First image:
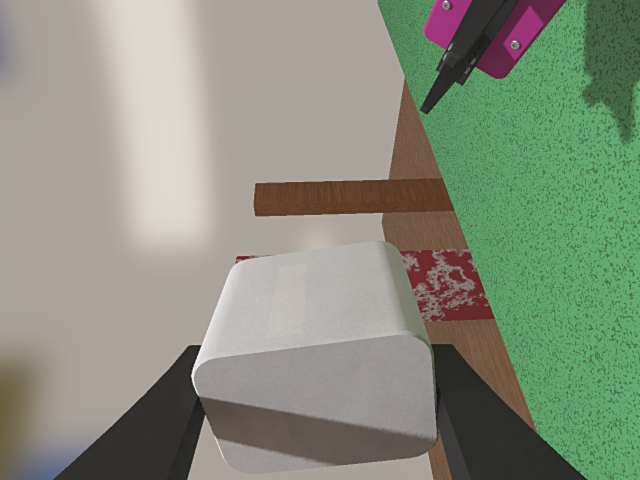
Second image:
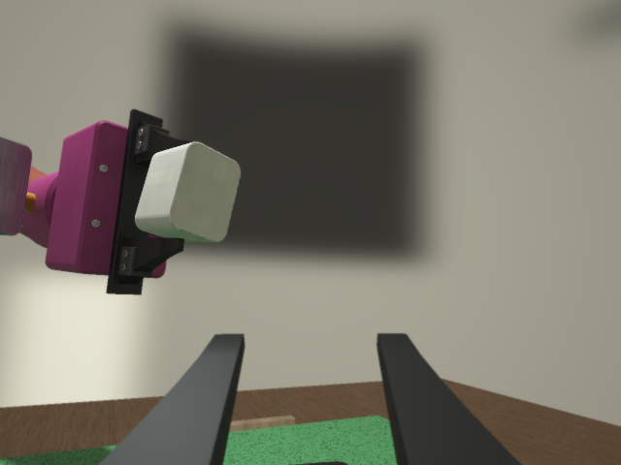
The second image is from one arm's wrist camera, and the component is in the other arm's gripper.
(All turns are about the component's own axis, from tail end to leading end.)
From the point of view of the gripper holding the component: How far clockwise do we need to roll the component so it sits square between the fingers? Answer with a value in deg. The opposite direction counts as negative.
9
